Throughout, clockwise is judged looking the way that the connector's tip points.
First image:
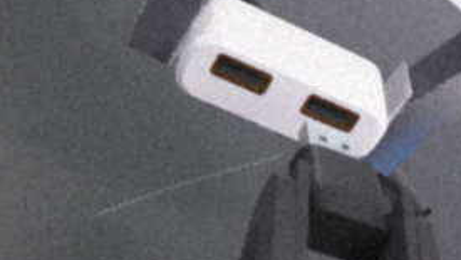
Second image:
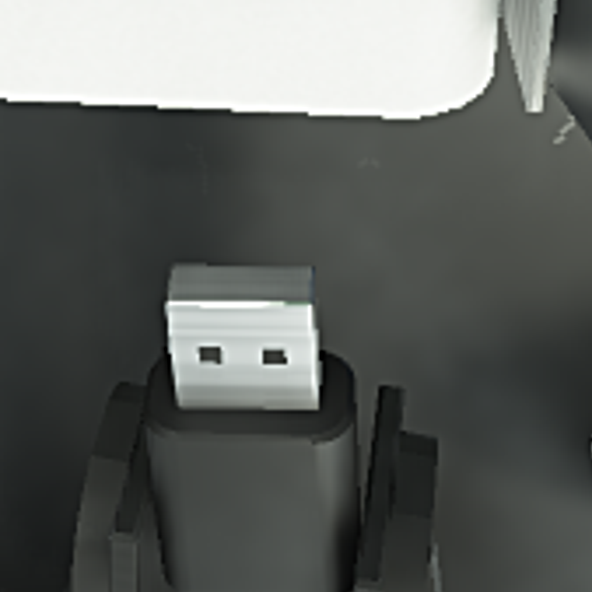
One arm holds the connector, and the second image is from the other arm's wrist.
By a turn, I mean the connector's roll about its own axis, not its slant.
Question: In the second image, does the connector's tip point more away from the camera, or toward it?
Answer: toward
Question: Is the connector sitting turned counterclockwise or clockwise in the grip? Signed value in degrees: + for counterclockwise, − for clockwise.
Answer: -6
